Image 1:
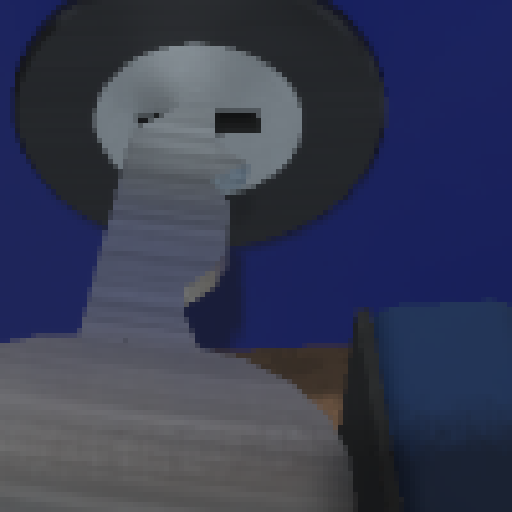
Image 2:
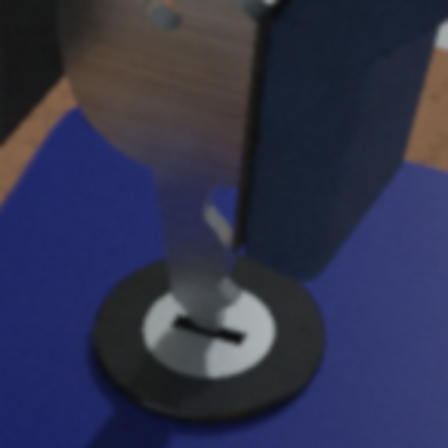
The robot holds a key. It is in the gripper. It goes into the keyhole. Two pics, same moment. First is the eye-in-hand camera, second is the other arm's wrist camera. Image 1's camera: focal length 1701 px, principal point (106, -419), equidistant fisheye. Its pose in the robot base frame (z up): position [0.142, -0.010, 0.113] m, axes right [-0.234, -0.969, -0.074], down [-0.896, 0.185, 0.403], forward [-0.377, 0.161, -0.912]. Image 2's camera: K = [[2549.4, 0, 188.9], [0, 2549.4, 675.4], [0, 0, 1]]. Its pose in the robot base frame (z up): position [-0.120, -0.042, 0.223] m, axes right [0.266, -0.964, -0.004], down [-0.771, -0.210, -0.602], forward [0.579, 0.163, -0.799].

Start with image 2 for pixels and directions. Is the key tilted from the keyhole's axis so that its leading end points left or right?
Right

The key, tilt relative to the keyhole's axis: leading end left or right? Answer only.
Right

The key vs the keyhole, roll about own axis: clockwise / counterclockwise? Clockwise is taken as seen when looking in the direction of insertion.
Clockwise

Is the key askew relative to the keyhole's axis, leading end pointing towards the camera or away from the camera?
Towards

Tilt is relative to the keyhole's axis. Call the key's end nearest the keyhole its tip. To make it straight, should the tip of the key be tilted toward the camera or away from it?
The tip should be tilted 2.1° away from the camera.

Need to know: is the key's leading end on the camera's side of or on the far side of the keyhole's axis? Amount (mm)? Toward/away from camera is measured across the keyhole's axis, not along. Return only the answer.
Far side, 0.7 mm

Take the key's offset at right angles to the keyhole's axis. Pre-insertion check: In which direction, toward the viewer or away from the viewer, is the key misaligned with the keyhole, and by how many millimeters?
Away from the viewer, 0.7 mm

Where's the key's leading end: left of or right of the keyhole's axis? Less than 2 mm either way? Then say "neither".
neither

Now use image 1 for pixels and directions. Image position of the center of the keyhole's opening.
(198, 123)

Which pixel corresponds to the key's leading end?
(197, 117)

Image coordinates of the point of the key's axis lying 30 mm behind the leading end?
(118, 481)

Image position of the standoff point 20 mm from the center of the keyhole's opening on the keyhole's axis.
(187, 349)

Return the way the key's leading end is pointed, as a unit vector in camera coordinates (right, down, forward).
[0.18, -0.41, 0.89]

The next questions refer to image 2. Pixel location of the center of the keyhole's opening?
(208, 330)

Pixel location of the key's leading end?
(211, 323)

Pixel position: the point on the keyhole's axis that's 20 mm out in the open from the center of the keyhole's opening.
(209, 189)

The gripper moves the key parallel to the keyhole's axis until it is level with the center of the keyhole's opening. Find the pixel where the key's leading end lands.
(211, 325)

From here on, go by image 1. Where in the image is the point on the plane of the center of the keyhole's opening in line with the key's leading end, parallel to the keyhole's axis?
(197, 114)

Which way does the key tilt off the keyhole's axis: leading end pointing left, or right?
Right

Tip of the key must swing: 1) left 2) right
1

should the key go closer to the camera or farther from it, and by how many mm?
farther from the camera, 0.8 mm

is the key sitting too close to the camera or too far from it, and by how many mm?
too close to the camera, 0.8 mm
